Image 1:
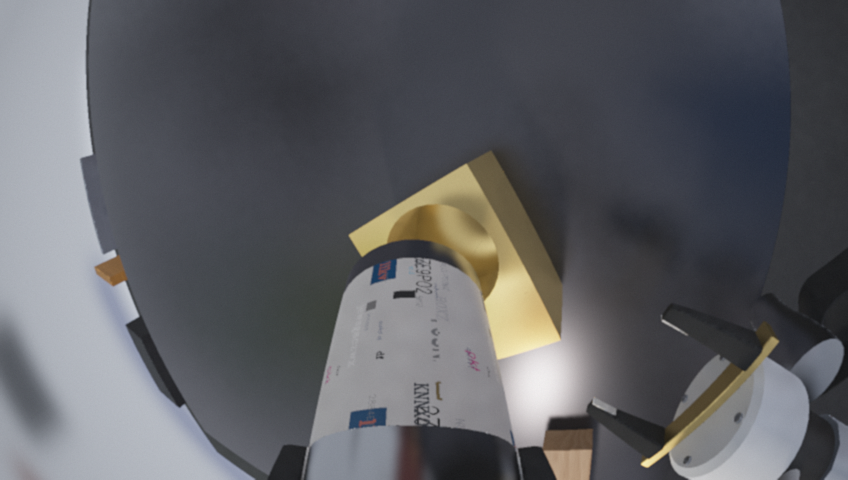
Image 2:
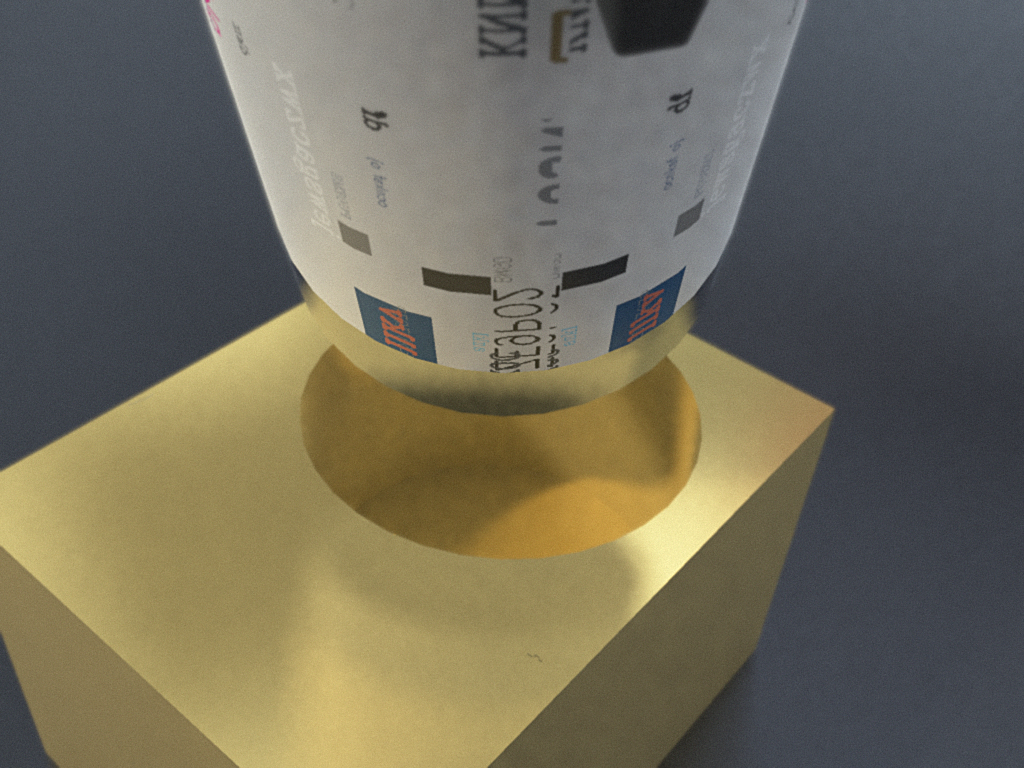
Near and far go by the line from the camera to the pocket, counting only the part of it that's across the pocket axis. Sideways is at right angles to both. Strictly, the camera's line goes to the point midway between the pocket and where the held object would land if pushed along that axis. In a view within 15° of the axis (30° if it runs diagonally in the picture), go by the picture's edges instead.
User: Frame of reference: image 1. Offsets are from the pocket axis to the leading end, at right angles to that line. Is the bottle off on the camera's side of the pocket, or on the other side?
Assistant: the other side
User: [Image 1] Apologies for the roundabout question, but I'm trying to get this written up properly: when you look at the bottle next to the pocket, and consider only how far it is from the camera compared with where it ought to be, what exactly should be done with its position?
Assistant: Move it closer to the camera
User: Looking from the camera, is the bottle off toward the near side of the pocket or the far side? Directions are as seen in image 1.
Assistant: Far side
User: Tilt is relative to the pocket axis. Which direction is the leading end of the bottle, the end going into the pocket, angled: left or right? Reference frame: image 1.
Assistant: left
